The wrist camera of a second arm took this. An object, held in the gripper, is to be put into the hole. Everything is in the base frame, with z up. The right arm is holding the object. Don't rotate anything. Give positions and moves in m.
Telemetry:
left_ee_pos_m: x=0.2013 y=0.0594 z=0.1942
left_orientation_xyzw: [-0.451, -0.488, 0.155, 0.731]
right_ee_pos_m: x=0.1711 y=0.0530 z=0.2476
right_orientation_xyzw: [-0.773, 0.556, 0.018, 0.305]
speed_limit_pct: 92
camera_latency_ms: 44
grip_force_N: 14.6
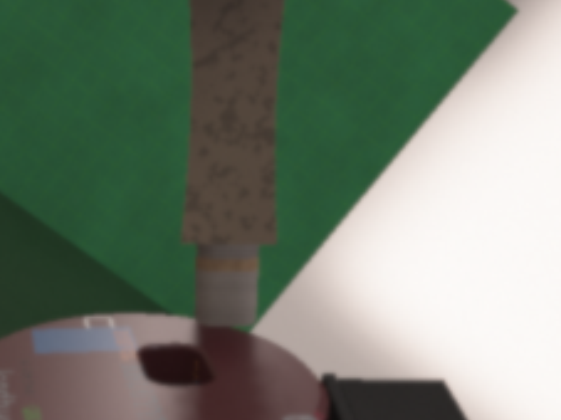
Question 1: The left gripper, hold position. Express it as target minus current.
x=0.0000 y=0.0000 z=0.0000
